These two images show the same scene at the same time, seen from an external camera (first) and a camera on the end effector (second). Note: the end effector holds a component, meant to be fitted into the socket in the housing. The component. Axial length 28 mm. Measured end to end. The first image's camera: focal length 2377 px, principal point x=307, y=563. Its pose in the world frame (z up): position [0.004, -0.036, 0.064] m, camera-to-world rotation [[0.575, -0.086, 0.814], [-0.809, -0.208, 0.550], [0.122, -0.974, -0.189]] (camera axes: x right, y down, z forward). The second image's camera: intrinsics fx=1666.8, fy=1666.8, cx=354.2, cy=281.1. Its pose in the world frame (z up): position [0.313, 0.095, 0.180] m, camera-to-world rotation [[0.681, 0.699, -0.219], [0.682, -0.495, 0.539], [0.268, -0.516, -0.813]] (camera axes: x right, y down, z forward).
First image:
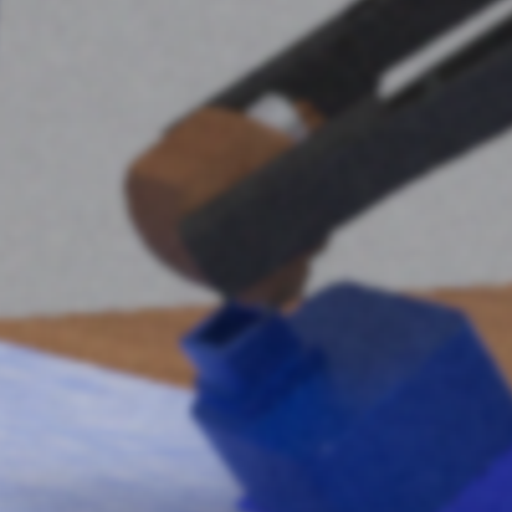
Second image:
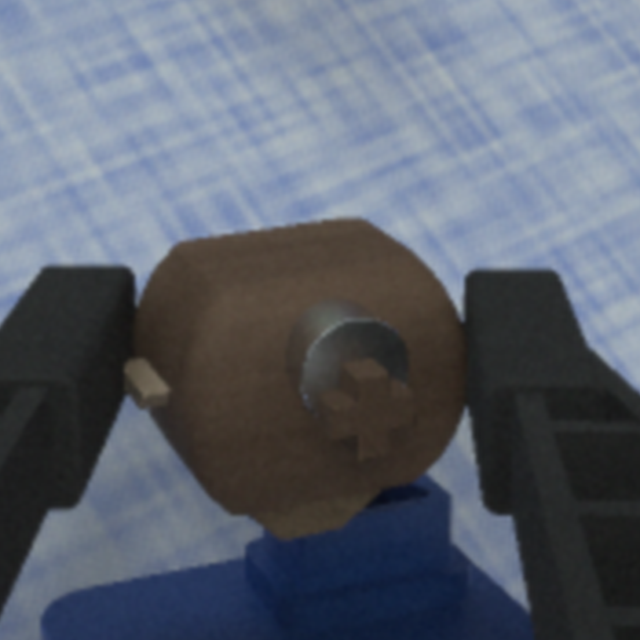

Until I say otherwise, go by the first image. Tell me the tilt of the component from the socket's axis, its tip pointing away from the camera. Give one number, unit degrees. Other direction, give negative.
1

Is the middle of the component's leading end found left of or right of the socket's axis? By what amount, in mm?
9.3 mm right

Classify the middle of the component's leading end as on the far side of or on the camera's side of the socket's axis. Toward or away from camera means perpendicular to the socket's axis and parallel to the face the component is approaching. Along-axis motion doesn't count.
Camera's side

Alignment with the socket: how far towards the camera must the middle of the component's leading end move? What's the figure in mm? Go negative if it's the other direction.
-6.1
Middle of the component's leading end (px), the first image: x=285, y=298
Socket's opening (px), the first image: x=227, y=325
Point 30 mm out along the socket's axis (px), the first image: x=117, y=165
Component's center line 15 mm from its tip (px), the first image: x=235, y=216
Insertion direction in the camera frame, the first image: [0.51, 0.72, 0.46]
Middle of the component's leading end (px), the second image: x=304, y=525
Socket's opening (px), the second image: x=356, y=490
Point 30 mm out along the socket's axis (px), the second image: x=354, y=206
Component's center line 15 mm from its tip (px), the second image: x=299, y=381
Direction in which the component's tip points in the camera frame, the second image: [0.03, 0.95, 0.33]
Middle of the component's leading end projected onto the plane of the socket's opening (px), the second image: x=304, y=532
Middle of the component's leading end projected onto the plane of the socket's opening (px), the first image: x=288, y=302
